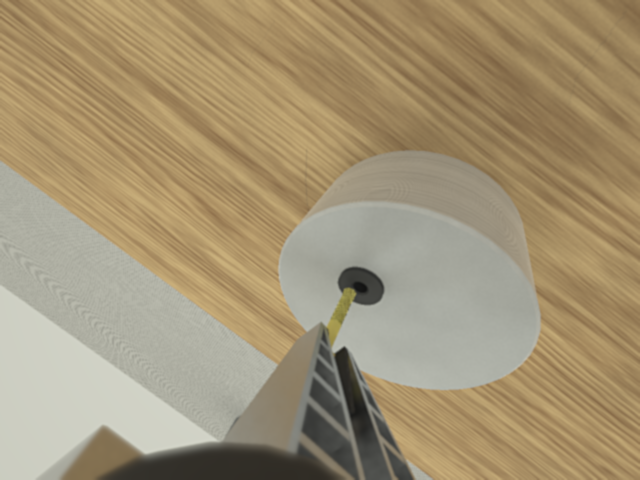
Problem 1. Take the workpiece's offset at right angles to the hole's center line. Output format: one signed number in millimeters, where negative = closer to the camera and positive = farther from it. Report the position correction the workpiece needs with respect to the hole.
-2
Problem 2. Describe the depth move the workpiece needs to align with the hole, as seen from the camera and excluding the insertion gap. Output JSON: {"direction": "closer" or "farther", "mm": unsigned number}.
{"direction": "closer", "mm": 2}
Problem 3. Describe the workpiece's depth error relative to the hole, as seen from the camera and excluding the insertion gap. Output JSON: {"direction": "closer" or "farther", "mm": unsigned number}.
{"direction": "farther", "mm": 2}
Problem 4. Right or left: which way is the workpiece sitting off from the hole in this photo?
left
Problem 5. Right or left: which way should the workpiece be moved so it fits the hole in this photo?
right
